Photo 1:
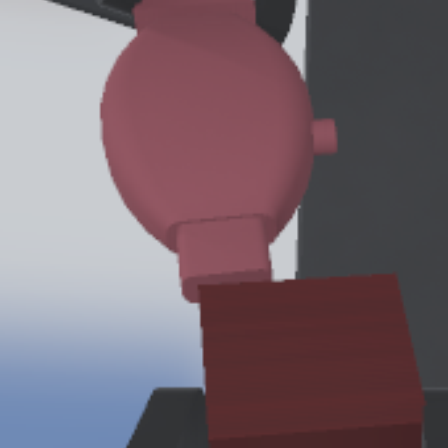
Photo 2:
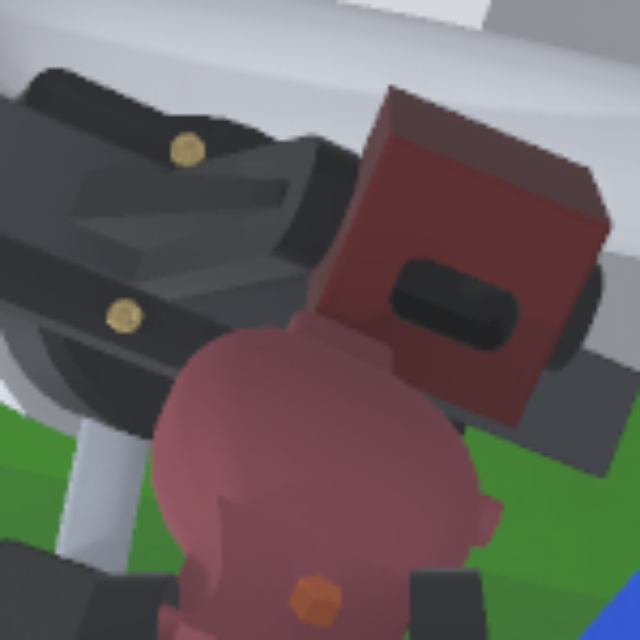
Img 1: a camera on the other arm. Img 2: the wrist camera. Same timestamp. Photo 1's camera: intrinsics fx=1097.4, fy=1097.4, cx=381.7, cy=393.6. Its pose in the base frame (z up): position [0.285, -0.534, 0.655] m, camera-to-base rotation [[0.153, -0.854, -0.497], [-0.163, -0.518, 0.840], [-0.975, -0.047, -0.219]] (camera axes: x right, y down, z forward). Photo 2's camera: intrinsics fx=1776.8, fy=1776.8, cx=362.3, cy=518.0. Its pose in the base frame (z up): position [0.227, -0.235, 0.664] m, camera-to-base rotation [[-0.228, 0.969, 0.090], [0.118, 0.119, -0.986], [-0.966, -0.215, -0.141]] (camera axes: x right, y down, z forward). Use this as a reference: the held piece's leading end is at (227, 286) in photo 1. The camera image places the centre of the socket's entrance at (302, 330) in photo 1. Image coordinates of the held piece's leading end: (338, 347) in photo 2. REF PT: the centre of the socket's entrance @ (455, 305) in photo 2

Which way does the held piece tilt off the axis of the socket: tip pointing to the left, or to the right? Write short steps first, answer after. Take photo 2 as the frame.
Tip at (338, 347)
50 mm back along its center line: (301, 580)
If it were straight, that would be at (319, 573)
The difference has a component of 18.4 px to the left
At about 13.27 px/mm, that's 18.4 / 13.27 = 1.4 mm
Its tail end leans asin(1.4 / 50) = 2° that way, so its tip points to the right
Answer: Right
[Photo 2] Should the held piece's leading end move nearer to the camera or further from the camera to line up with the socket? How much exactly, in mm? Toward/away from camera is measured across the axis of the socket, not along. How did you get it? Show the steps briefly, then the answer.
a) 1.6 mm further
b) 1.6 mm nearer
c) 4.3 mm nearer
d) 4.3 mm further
Photo 2: tip at (338, 347), socket at (455, 305)
Photo 1: tip at (227, 286), socket at (302, 330)
Let g be the gap along the axis, d the offset away from photo 2's camera, and s the offset to the right in photo 2
s ≈ -11.7 mm
In photo 2 it looks 2.9 mm out along the axis: 0.32 g + 0.94 d + 0.1 s = 2.9
In photo 1 it looks 6.5 mm out along the axis: 0.75 g + 0.58 d - 0.33 s = 6.5
Solving: g = 0.2 mm, d = 4.3 mm
Answer: c
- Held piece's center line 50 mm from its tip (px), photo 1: (198, 37)
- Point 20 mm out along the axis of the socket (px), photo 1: (287, 223)
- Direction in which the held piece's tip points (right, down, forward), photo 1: [0.17, 0.79, -0.59]
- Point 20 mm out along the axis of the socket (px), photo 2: (462, 376)
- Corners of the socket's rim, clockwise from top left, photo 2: (409, 252), (526, 299), (499, 357), (384, 311)
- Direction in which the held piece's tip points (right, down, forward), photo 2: [0.04, -0.44, 0.90]
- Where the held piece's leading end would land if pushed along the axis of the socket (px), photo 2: (338, 346)
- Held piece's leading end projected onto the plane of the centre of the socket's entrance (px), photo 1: (228, 288)
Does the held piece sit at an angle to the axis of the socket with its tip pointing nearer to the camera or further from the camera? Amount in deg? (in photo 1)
Further, 1°
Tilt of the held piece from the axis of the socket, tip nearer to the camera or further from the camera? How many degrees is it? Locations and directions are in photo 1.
Further, 1°
